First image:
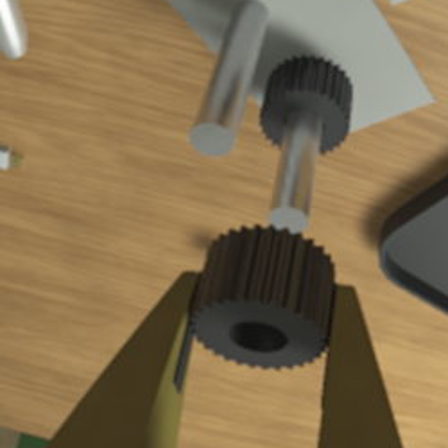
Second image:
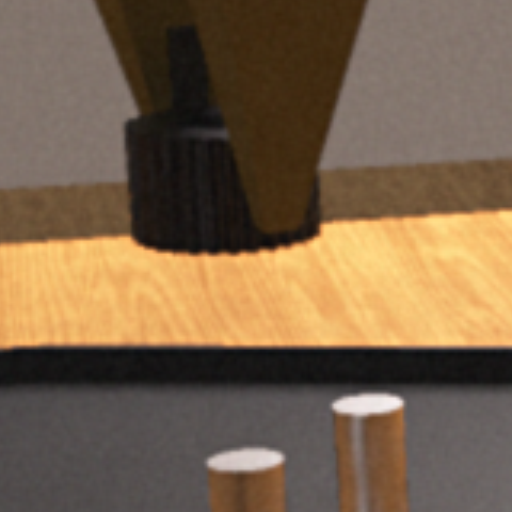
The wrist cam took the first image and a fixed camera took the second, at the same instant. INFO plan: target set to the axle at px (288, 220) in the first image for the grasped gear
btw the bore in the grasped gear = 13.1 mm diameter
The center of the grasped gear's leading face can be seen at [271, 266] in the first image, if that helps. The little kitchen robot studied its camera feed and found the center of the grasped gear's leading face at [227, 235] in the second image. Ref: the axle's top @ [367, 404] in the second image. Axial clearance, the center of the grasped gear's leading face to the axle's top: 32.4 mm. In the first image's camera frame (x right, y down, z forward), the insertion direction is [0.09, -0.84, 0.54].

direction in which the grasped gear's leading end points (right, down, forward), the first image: [0.11, -0.84, 0.53]
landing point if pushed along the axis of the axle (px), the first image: [288, 165]

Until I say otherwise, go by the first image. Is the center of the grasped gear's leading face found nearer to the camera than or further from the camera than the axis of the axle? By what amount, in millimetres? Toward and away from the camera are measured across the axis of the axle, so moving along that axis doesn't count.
22 mm nearer

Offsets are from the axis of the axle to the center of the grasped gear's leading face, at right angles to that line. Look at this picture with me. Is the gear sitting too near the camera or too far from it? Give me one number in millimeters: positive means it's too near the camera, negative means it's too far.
+22 mm
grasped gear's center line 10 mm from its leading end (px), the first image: [264, 302]
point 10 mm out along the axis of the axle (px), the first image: [283, 248]

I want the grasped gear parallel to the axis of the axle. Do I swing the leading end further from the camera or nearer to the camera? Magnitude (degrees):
0°
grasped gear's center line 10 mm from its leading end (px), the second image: [224, 175]
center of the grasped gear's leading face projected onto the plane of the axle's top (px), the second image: [241, 425]
